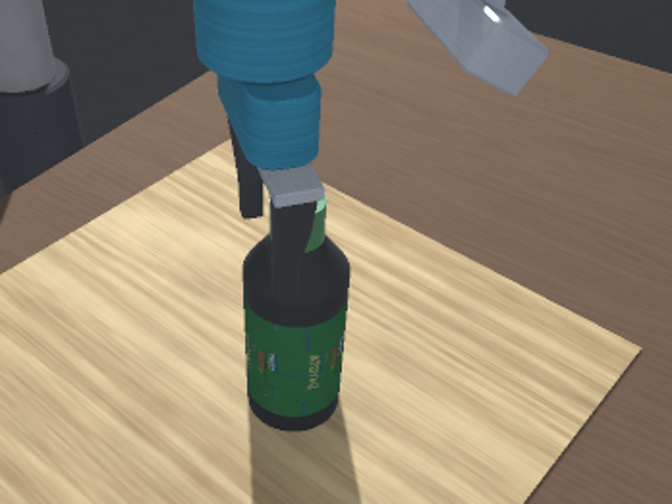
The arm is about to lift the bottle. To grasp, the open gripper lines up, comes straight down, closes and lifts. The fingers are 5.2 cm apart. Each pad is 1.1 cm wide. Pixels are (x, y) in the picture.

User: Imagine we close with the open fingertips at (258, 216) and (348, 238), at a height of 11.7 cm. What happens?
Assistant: It slips out as the fingers close.
